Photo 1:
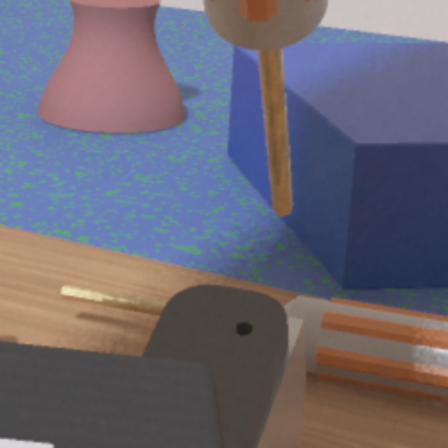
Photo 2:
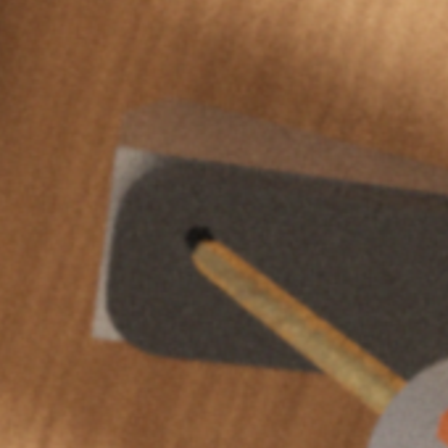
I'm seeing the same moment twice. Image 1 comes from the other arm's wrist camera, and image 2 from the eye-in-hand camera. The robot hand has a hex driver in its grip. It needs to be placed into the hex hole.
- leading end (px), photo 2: (208, 255)
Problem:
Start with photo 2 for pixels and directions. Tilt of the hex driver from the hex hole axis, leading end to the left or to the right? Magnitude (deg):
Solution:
19 degrees left
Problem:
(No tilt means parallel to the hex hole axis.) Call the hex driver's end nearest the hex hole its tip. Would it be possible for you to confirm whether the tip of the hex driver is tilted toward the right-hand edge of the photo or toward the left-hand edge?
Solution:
It is tilted toward the left-hand edge.
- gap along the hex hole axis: 29 mm
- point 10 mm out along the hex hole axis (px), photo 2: (199, 268)
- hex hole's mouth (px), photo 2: (199, 239)
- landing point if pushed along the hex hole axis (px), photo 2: (205, 172)
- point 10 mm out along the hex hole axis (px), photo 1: (239, 287)
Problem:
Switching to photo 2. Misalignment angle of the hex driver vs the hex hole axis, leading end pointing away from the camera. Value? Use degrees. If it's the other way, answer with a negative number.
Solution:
2
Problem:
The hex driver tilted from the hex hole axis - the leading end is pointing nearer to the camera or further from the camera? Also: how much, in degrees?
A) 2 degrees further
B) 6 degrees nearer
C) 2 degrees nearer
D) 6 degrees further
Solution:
A
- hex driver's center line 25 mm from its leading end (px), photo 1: (275, 122)
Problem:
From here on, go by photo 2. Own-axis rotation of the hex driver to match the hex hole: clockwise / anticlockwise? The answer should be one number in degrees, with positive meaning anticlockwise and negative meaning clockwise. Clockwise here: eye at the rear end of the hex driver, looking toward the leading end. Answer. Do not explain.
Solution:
-3
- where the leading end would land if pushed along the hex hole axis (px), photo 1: (289, 334)
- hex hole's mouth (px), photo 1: (243, 328)
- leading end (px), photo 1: (282, 208)
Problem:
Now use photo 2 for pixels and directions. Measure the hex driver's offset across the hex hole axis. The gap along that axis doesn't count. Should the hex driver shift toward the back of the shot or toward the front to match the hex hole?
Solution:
Toward the back
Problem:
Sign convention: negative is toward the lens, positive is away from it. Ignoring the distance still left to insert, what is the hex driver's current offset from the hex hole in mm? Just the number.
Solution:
-8
